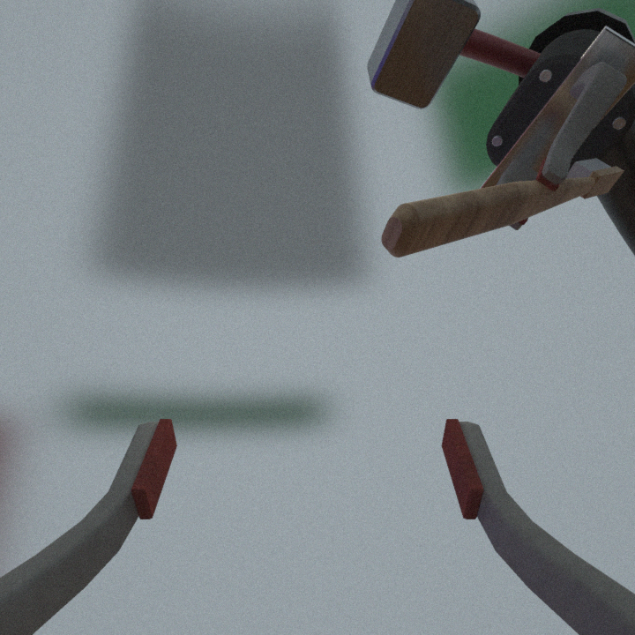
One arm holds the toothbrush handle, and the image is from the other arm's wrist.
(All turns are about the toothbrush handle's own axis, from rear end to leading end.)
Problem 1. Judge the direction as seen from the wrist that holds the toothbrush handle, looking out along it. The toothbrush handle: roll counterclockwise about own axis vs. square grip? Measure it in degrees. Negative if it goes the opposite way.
-10
